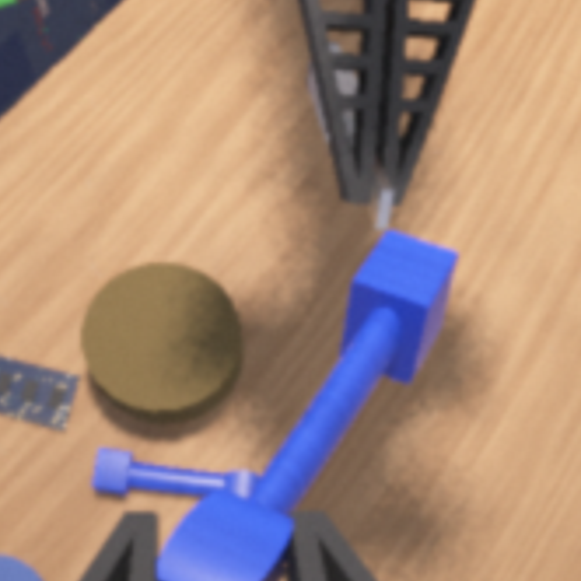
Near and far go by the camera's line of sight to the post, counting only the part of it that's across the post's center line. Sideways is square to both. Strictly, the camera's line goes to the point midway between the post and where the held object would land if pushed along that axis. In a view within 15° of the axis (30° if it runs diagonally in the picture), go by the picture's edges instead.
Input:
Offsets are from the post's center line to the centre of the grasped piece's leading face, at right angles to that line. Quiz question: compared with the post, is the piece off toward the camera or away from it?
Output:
Away from it

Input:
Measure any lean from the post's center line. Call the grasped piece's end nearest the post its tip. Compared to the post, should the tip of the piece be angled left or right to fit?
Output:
Left.

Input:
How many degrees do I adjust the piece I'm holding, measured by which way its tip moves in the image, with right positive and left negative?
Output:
-33.9°
